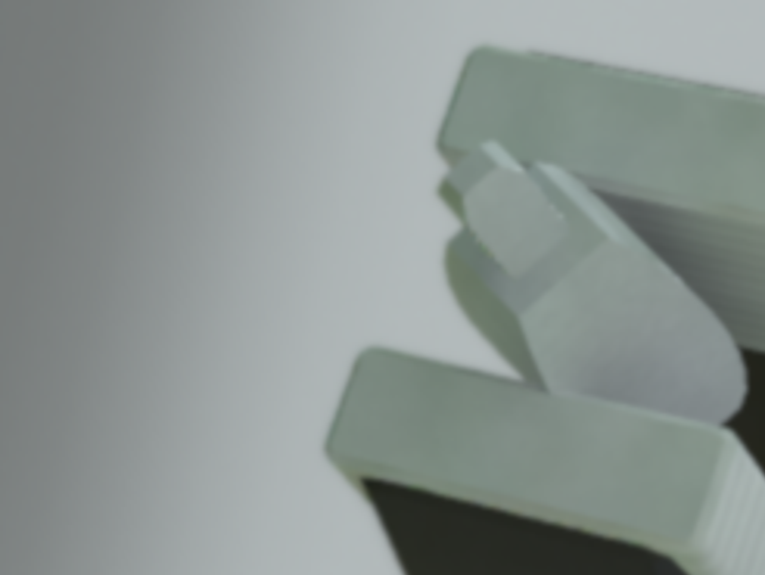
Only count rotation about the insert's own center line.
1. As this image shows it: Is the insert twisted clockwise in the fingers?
yes
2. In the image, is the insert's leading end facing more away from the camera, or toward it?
toward
